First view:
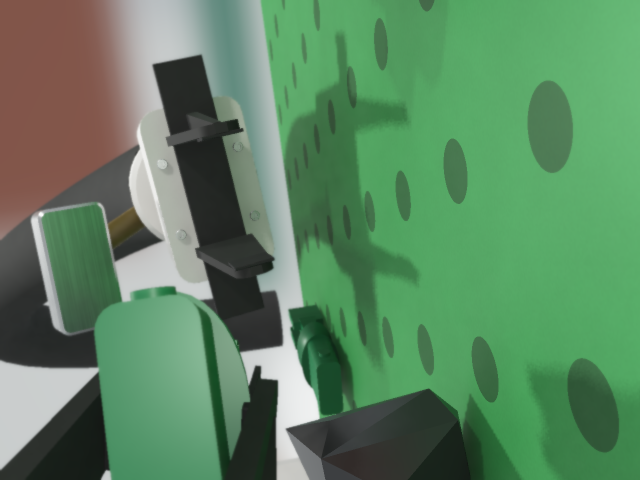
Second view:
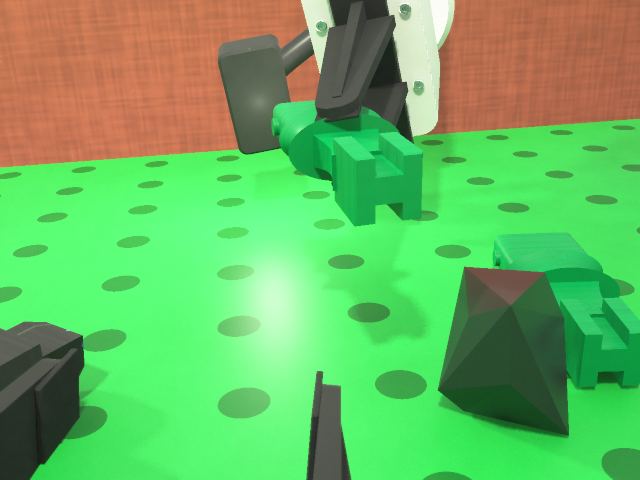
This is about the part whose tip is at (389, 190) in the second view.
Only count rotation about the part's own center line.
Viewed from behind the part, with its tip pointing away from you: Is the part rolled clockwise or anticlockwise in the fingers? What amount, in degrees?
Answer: 14° anticlockwise

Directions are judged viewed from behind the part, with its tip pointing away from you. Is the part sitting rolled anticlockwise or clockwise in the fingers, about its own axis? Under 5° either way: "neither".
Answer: anticlockwise

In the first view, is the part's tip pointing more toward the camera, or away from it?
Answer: away

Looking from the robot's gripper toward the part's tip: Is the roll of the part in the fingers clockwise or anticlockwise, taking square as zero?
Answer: anticlockwise
